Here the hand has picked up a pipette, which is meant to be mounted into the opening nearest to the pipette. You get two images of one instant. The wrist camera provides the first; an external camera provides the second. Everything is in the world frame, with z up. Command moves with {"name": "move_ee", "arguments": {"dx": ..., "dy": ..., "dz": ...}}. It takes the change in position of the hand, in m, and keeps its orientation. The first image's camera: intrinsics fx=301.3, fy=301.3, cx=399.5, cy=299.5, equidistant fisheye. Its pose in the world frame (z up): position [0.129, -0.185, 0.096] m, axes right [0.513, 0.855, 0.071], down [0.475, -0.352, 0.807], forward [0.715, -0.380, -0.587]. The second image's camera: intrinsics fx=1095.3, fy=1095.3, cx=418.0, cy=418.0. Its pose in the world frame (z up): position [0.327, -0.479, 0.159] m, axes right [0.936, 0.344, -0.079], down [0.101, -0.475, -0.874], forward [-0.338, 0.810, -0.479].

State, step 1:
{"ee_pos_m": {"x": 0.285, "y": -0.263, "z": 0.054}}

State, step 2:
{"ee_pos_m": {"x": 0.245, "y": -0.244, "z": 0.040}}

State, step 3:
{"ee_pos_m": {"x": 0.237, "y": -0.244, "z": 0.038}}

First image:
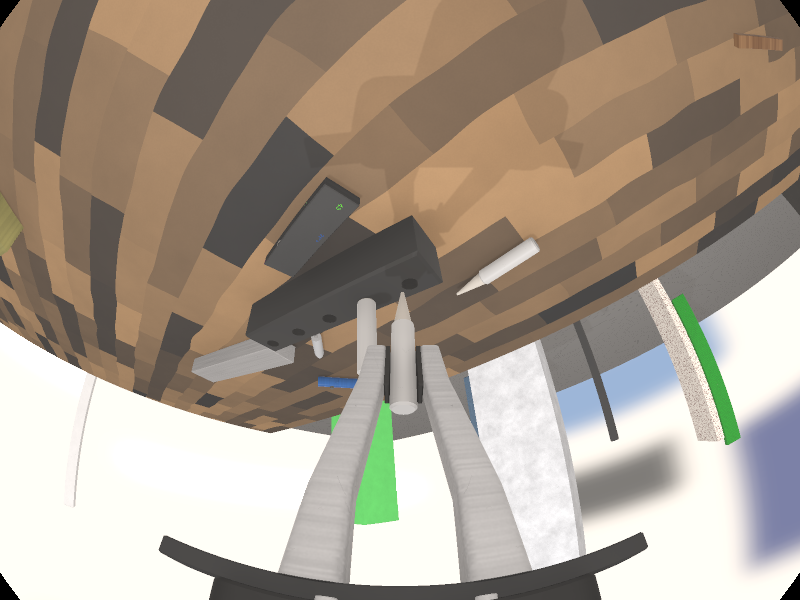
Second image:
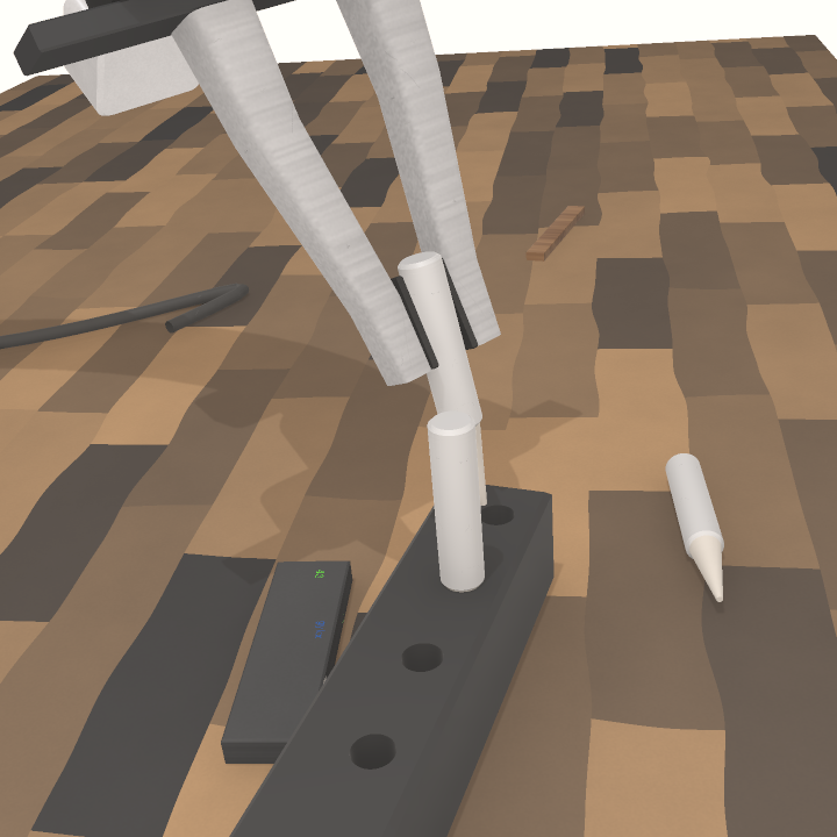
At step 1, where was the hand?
{"x": 0.285, "y": -0.263, "z": 0.054}
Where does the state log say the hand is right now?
{"x": 0.237, "y": -0.244, "z": 0.038}
